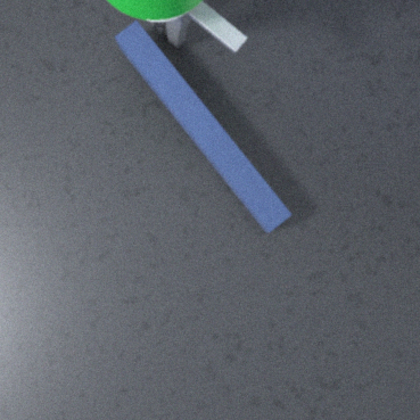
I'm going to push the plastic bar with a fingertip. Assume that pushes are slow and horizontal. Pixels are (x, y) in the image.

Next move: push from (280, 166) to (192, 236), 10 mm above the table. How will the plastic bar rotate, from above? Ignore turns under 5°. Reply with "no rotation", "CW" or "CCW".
CW
